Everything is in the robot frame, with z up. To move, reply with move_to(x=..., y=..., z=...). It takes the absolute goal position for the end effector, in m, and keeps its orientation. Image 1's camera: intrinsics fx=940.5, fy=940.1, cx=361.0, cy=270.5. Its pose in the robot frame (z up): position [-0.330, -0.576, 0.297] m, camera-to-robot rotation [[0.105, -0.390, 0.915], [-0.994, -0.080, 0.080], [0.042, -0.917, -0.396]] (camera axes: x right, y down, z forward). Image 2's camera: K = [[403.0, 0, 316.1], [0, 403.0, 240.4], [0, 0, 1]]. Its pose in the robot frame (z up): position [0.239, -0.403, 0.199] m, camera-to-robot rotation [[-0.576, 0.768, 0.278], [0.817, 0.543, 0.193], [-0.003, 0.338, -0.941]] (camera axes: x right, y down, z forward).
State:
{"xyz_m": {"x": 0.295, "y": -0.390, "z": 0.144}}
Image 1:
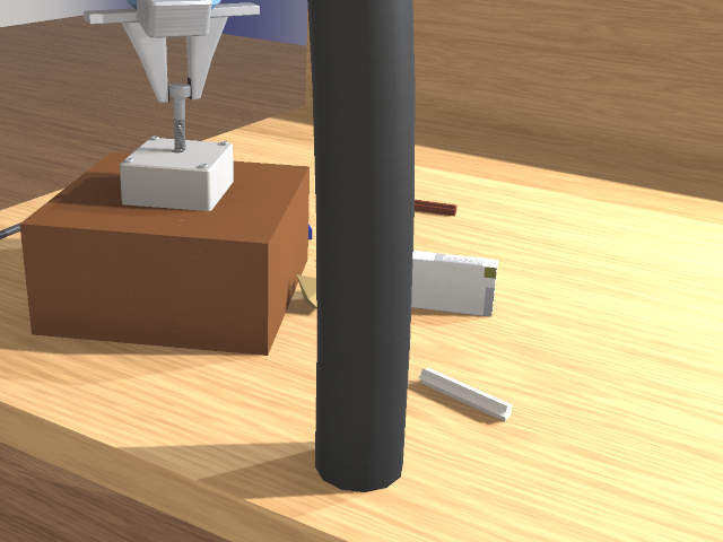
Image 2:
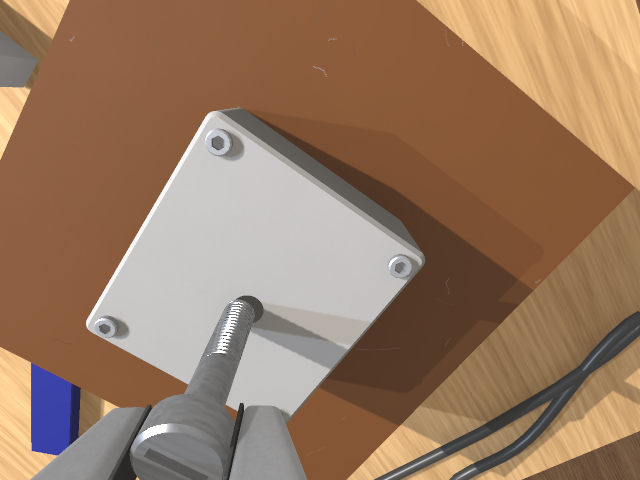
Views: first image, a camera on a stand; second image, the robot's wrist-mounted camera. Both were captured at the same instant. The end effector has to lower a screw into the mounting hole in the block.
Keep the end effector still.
move_to(x=0.295, y=-0.390, z=0.144)
